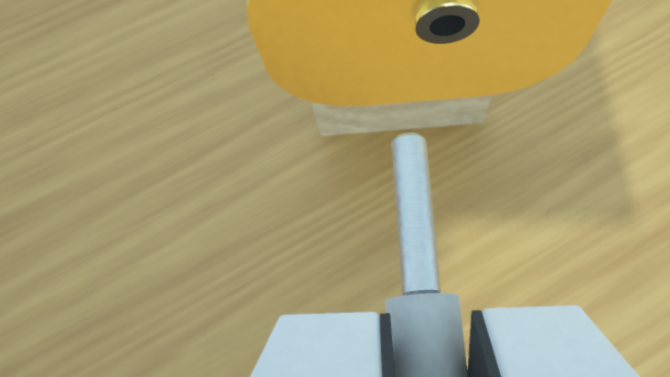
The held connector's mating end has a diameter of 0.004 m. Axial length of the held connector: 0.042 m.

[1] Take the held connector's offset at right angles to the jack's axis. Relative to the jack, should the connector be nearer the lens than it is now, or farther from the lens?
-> Nearer
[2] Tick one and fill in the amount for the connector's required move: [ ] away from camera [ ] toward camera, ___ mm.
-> Toward camera, 2 mm
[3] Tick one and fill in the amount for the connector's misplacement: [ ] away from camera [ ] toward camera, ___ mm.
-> Away from camera, 2 mm
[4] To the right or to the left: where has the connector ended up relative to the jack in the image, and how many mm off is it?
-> To the left, 6 mm
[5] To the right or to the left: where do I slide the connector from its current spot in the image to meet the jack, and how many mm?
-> To the right, 6 mm
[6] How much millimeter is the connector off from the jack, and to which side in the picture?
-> 6 mm to the left
